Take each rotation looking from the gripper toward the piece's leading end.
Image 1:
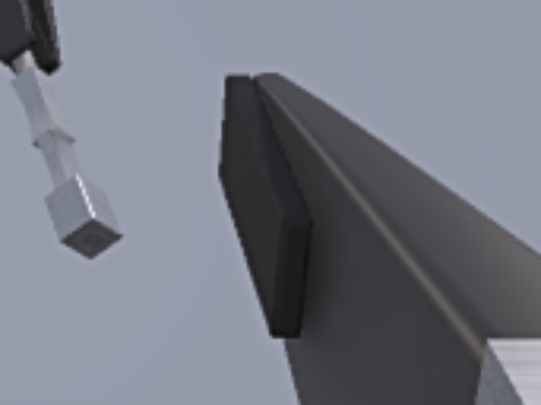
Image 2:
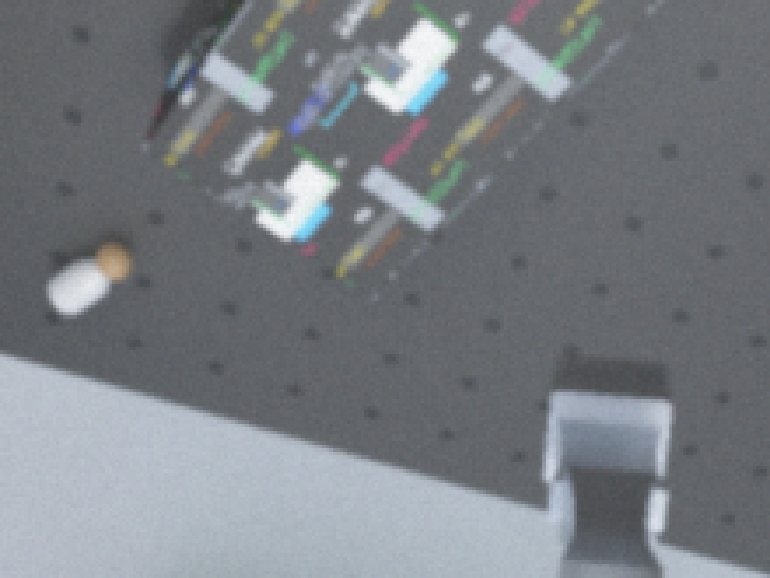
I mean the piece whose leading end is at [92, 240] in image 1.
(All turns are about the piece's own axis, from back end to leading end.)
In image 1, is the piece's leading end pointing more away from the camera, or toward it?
toward
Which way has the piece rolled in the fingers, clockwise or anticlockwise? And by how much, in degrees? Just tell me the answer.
clockwise, 6 deg
